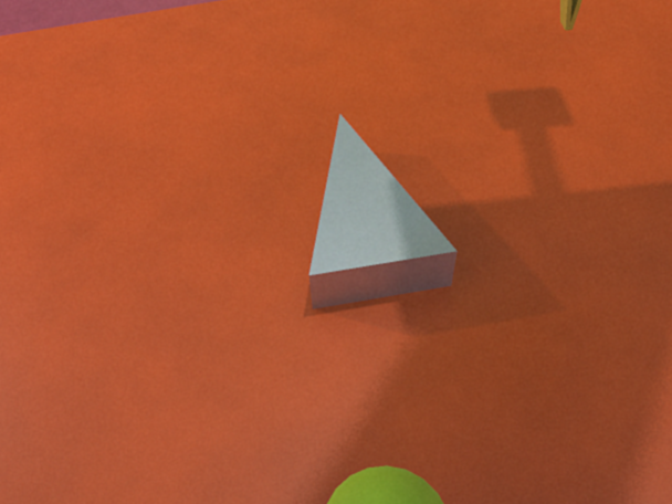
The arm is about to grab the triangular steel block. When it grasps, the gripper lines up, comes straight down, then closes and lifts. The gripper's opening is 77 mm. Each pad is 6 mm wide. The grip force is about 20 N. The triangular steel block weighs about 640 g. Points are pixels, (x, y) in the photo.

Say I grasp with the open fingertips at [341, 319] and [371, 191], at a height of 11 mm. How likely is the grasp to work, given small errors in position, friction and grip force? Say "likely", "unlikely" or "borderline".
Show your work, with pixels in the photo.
Way in: a finger hits the triangular steel block at [366, 166].
Answer: unlikely
